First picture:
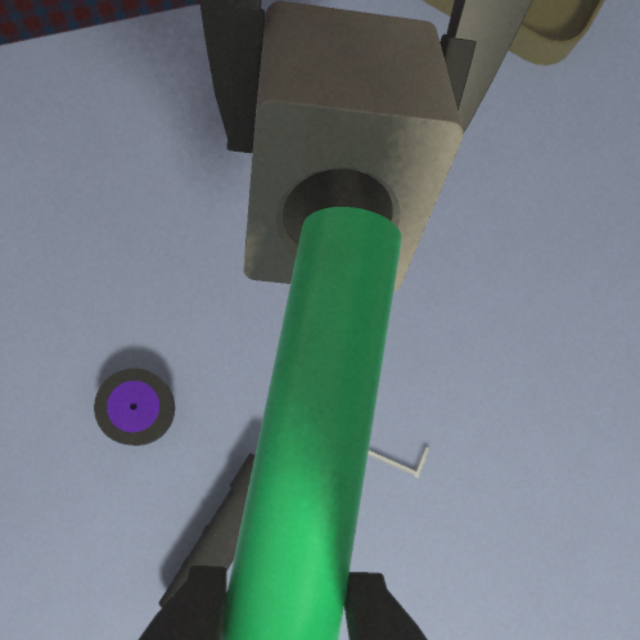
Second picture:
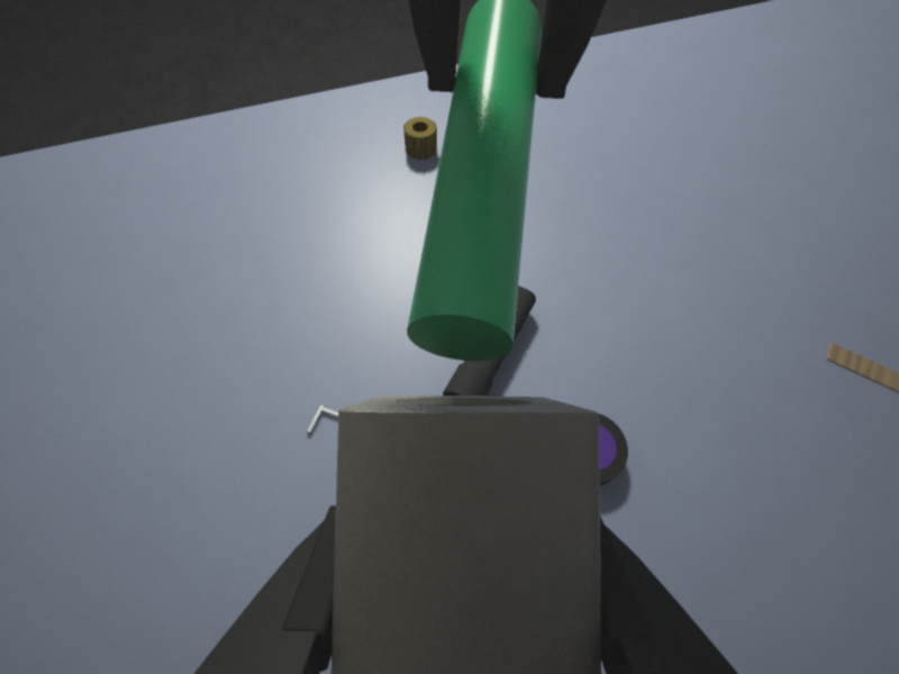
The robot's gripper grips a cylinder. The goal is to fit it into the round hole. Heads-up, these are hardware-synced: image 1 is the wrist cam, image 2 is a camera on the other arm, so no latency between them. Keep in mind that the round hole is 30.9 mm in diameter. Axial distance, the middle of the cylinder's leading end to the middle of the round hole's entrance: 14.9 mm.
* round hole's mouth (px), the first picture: (337, 221)
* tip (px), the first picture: (351, 235)
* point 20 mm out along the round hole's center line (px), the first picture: (339, 272)
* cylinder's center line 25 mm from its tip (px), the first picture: (334, 327)
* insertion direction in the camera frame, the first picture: [0.03, -0.83, 0.55]
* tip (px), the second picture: (459, 339)
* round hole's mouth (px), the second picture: (464, 401)
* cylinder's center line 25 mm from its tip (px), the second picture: (471, 252)
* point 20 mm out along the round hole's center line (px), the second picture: (465, 321)
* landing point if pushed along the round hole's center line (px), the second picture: (458, 403)
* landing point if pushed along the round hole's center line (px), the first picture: (349, 197)
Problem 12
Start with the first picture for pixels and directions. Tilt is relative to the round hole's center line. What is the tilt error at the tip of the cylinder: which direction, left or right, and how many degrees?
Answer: Right, 12°
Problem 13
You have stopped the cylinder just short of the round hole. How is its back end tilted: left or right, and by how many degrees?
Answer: Left, 12°
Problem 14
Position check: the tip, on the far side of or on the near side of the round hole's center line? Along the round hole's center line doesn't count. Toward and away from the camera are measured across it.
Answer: near side
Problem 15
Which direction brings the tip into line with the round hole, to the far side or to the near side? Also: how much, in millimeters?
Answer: 7.6 mm to the far side
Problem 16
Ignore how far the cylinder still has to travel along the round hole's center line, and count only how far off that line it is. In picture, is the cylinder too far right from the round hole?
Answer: Yes
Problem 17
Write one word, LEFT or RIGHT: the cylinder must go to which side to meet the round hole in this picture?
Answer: LEFT
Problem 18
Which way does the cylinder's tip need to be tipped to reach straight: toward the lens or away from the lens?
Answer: Away from the lens, by 19°.
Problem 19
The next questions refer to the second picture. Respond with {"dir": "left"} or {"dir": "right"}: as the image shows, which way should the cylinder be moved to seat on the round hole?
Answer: {"dir": "right"}
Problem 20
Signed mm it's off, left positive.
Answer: 1.4 mm
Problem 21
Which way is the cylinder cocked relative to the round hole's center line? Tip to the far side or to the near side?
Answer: near side
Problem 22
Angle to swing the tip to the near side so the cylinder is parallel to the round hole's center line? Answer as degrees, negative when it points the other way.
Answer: -21
